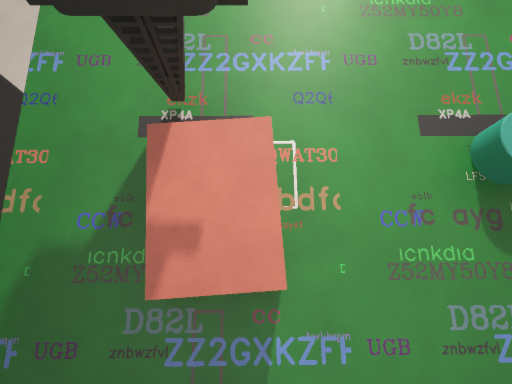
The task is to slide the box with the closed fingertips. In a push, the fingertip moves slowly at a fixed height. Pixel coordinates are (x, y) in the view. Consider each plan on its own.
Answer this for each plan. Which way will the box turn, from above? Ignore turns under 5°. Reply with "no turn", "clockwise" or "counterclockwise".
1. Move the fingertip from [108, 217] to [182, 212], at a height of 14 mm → no turn
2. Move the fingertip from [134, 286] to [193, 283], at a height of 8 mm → counterclockwise
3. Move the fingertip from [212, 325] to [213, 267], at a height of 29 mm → no turn
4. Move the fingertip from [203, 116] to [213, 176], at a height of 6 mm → no turn
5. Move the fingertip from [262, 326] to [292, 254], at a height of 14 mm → counterclockwise
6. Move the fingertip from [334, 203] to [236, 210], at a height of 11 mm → no turn
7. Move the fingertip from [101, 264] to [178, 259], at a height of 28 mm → counterclockwise
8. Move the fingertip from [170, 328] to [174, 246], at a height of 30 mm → clockwise
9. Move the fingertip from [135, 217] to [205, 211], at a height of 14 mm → no turn
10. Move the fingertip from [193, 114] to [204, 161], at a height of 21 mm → no turn
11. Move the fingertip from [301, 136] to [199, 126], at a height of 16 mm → counterclockwise
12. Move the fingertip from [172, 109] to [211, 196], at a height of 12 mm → no turn
